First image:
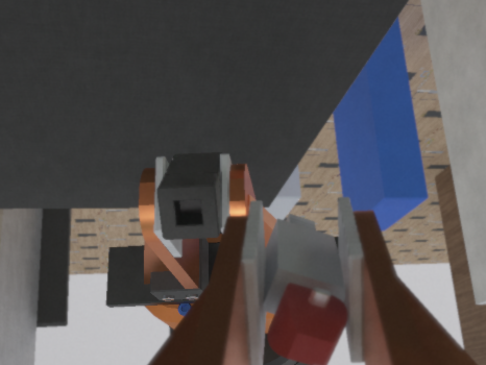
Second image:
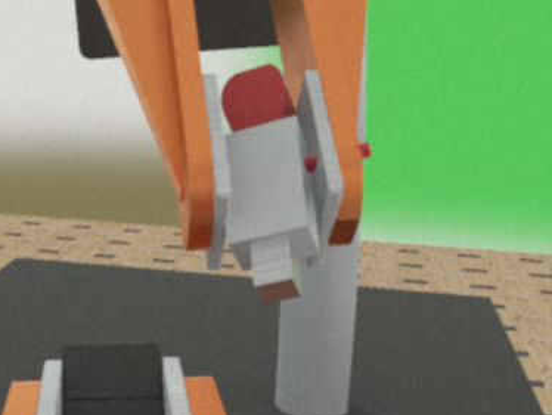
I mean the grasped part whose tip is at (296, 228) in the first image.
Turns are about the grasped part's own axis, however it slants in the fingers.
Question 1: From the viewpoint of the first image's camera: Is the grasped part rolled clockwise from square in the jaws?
Yes
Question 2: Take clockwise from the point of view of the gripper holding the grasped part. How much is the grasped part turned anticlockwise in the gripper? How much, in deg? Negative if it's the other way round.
-23
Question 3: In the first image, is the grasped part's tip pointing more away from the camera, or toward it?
Away
